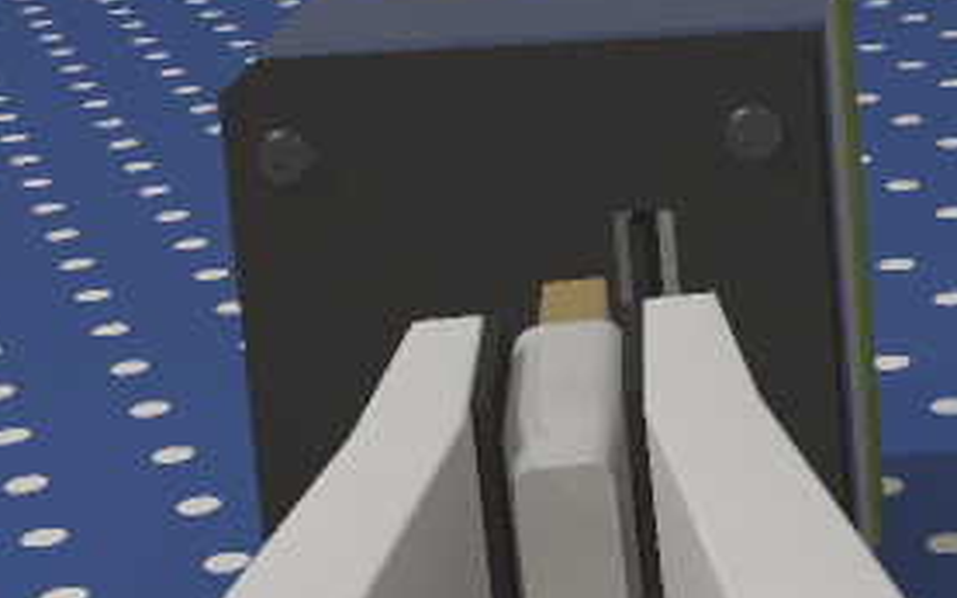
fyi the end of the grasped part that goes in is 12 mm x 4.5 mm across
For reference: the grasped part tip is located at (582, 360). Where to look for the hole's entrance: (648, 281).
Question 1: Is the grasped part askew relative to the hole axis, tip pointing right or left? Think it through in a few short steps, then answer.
Tip at (582, 360)
30 mm back along its center line: (573, 532)
If it were straight, that would be at (519, 534)
The difference has a component of 49.7 px right
At about 16.63 px/mm, that's 49.7 / 16.63 = 3.0 mm
Its tail end leans asin(3.0 / 30) = 6° that way, so its tip points left
=> left
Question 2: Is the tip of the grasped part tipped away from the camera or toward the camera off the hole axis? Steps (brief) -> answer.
Tip at (582, 360)
30 mm back along its center line: (573, 532)
If it were straight, that would be at (519, 534)
The difference has a component of 18.7 px toward the camera
At about 15.65 px/mm, that's 18.7 / 15.65 = 1.2 mm
Its tail end leans asin(1.2 / 30) = 2° that way, so its tip points away from the camera
=> away
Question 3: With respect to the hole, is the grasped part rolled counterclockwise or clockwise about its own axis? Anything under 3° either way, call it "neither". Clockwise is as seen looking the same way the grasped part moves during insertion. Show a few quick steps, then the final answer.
Across its tip, its midline runs from (551, 363) to (613, 356)
Matched to the hole, that would run from (551, 362) to (613, 357)
So it's rolled about 1° counterclockwise
=> neither
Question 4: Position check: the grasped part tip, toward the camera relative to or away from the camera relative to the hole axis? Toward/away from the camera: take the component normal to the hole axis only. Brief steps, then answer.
Tip at (582, 360), hole at (648, 281)
Gap along the axis ≈ 37.7 mm
Pushed straight in, it lands at (637, 206)
Its miss has a component of 67.6 px toward the camera
Scale that way ≈ 11.17 px/mm
Offset = 67.6 / 11.17 = 6.1 mm
=> toward
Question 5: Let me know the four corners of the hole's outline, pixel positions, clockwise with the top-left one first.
(613, 212), (672, 209), (683, 350), (625, 352)
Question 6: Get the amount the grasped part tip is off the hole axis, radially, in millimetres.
6.7
